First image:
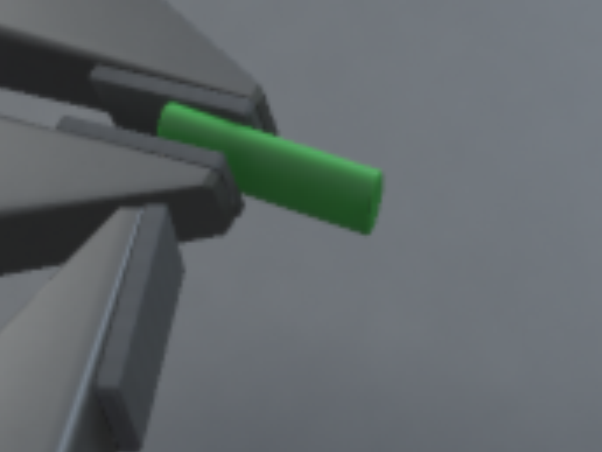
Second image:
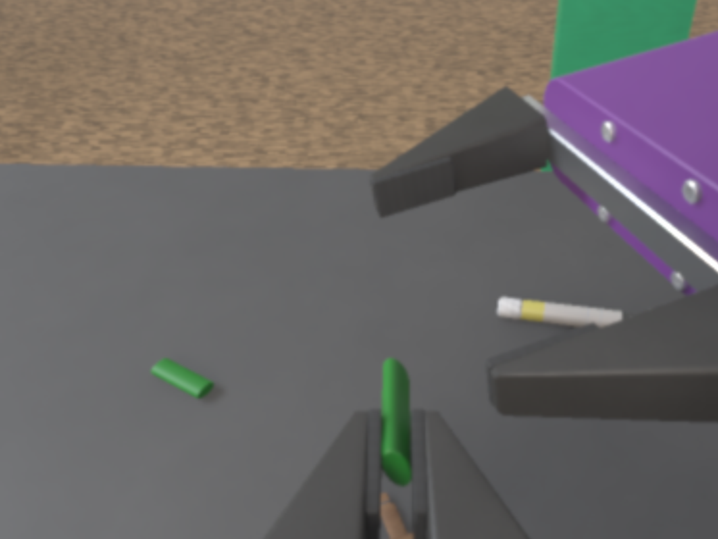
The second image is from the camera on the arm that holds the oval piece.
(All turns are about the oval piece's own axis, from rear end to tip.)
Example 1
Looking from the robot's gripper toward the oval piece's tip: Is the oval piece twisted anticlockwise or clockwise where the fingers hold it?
anticlockwise

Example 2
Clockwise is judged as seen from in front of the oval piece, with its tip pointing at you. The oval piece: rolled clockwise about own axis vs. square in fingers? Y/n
yes

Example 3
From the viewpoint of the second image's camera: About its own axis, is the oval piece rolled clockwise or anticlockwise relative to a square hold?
anticlockwise
